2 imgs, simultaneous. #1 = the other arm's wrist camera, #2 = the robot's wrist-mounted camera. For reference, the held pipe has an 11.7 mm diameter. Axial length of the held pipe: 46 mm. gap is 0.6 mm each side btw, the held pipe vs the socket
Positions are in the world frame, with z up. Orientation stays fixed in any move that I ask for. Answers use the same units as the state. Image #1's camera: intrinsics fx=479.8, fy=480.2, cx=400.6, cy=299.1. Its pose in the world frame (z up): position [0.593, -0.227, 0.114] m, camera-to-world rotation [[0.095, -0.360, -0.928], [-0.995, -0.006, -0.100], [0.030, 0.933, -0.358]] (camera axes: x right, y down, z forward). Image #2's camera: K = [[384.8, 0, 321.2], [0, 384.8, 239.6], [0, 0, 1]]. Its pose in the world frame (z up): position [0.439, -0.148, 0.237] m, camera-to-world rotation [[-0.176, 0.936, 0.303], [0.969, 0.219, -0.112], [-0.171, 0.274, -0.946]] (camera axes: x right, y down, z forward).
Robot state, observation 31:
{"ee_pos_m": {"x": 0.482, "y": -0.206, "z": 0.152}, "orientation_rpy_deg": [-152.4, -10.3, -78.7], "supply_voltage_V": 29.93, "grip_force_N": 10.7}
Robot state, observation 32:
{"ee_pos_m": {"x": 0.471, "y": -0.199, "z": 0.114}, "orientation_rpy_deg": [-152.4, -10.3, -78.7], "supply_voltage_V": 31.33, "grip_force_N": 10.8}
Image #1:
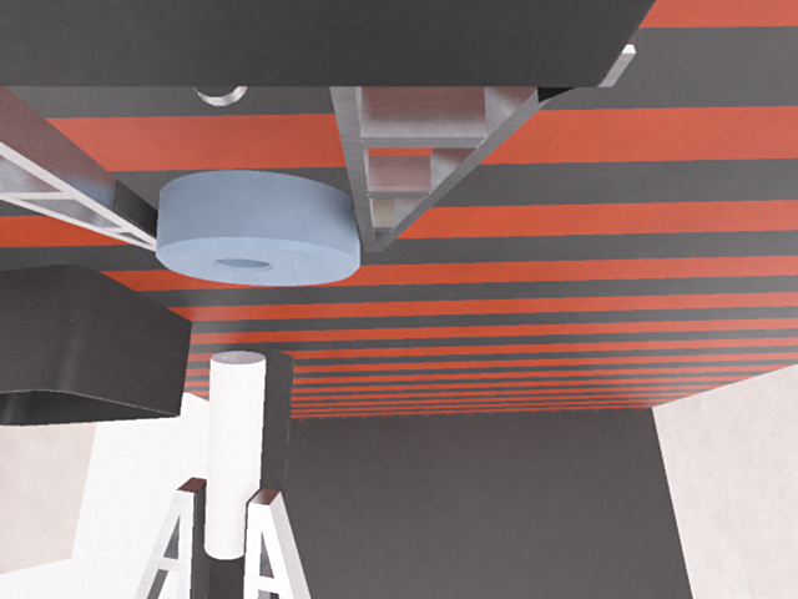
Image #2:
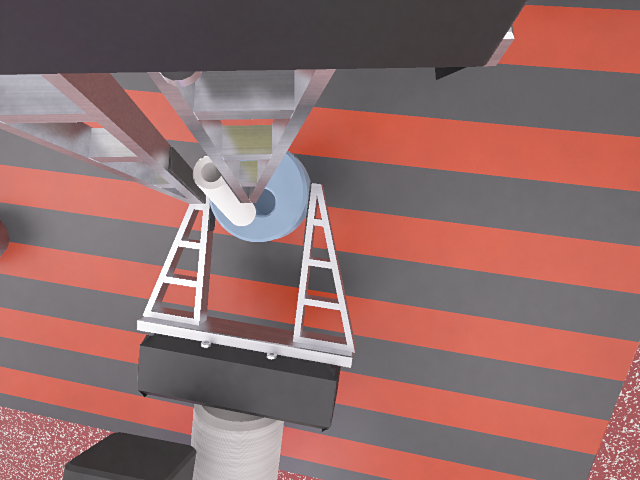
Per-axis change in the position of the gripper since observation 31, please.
{"x": -0.011, "y": 0.007, "z": -0.038}

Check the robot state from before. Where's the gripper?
{"x": 0.471, "y": -0.199, "z": 0.114}

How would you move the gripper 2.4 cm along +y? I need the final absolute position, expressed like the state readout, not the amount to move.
{"x": 0.471, "y": -0.175, "z": 0.114}

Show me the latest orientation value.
[-152.4, -10.3, -78.7]

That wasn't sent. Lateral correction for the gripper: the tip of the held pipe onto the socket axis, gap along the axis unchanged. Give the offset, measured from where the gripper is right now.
{"x": -0.005, "y": 0.001, "z": -0.001}
